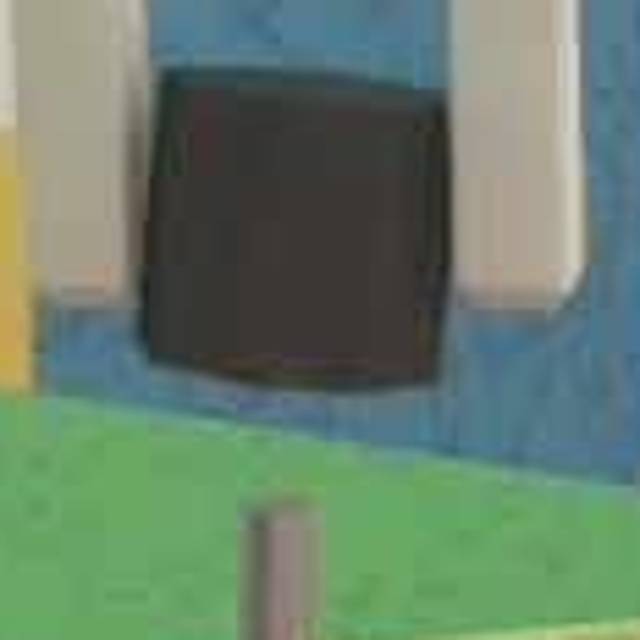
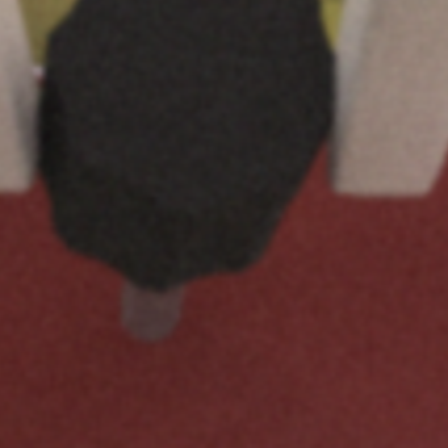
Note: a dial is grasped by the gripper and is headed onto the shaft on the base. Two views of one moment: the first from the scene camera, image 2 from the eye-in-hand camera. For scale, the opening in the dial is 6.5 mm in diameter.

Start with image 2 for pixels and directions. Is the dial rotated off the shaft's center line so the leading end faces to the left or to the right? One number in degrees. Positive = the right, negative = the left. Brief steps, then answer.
Leading end at (165, 164)
20 mm back along its center line: (194, 73)
If it were straight, that would be at (175, 85)
The difference has a component of 17.2 px to the right
At about 13.0 px/mm, that's 17.2 / 13.0 = 1.3 mm
Its top leans asin(1.3 / 20) = 4° that way, so its leading end points to the left
Answer: -4
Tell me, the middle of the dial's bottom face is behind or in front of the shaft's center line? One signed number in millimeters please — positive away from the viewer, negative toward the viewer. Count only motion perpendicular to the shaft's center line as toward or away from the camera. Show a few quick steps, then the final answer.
Image 2: leading end at (165, 164), shaft at (161, 226)
Image 1: leading end at (285, 364), shaft at (276, 503)
Let g be the gap along the axis, d the offset away from image 2's camera, and s the offset to the right in image 2
s ≈ -0.3 mm
In image 2 it looks 5.3 mm out along the axis: 0.28 g + 0.96 d = 5.3
In image 1 it looks 10.5 mm out along the axis: 0.97 g + 0.23 d - 0.06 s = 10.5
Solving: g = 10.2 mm, d = 2.5 mm
Answer: 2.5
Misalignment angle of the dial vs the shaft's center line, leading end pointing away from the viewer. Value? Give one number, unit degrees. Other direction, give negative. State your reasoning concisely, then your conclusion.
If it were straight, the dial would be seen about 18° from end-on
It's seen about 22° from end-on
Its top leans 22 - 18 = 4° away from the viewer, so its leading end points toward the viewer
Answer: -4
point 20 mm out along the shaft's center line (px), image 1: (282, 241)
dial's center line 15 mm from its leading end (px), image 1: (305, 167)
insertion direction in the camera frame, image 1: [-0.01, 0.99, 0.15]
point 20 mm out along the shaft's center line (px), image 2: (169, 158)
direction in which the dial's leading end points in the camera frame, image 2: [-0.05, 0.28, 0.96]
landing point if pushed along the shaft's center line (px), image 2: (161, 199)
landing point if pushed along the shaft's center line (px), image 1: (282, 495)
